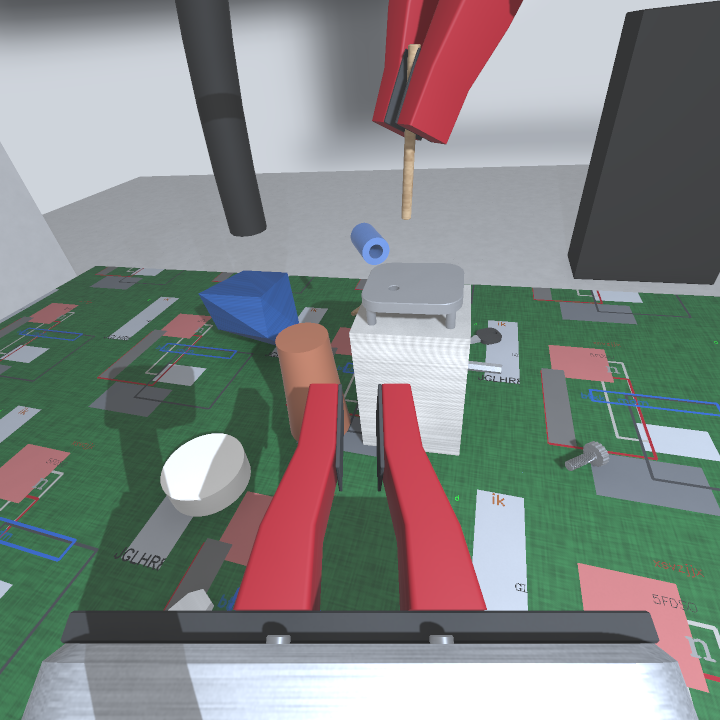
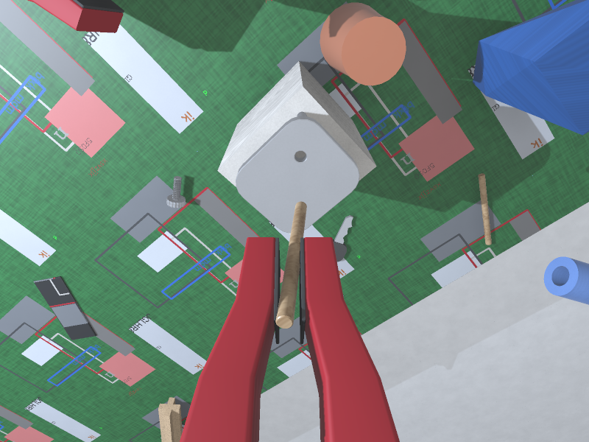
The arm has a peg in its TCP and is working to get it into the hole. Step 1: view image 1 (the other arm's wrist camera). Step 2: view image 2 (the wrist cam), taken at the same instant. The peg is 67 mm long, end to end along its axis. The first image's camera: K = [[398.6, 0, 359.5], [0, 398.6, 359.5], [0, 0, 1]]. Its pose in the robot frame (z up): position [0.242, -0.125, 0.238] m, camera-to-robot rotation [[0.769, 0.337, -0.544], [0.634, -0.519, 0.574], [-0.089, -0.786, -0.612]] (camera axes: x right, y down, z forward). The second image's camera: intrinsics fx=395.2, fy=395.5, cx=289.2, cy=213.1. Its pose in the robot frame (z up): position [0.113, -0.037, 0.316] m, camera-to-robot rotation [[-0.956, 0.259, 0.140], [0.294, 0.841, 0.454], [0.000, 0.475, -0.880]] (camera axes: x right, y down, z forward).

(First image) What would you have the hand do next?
Swing the peg's back end 4° left and 4° farther from the camera, pivoting on its leading end. Move the peg 7.2 mm left and 4.8 mm closer to the camera. Then slide it straight in.
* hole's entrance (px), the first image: (393, 287)
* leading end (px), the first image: (406, 218)
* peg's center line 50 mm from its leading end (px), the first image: (412, 96)
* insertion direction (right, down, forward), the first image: [0.09, 0.79, 0.61]
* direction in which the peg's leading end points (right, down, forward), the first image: [0.03, 0.74, 0.67]
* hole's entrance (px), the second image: (300, 156)
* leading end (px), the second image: (301, 206)
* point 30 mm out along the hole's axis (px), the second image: (302, 182)
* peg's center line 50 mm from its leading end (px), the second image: (290, 283)
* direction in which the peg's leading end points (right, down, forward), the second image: [0.09, -0.48, 0.87]
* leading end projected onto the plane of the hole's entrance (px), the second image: (299, 173)
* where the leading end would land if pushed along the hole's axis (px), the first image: (407, 283)
